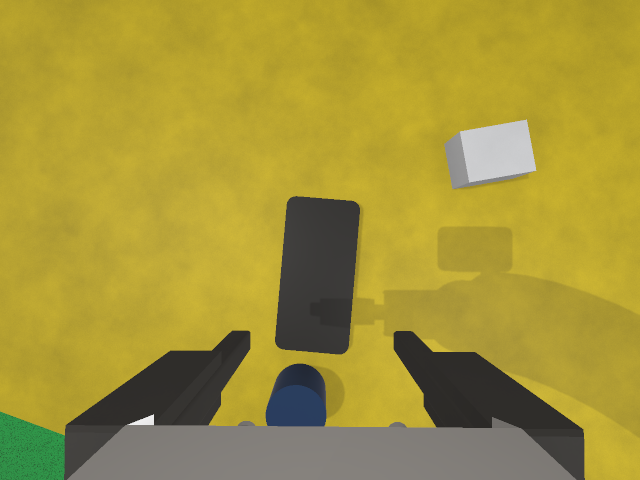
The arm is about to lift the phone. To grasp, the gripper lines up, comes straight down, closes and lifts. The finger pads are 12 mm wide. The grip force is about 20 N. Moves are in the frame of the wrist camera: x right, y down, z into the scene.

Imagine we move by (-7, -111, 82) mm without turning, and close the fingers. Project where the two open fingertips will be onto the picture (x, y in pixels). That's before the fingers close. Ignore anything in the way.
(269, 186) and (357, 186)

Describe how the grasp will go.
The fingers miss it, and close on air.

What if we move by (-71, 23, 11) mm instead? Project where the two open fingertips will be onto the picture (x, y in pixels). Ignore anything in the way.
(145, 368) and (276, 369)

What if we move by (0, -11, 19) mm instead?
(259, 311) and (384, 311)
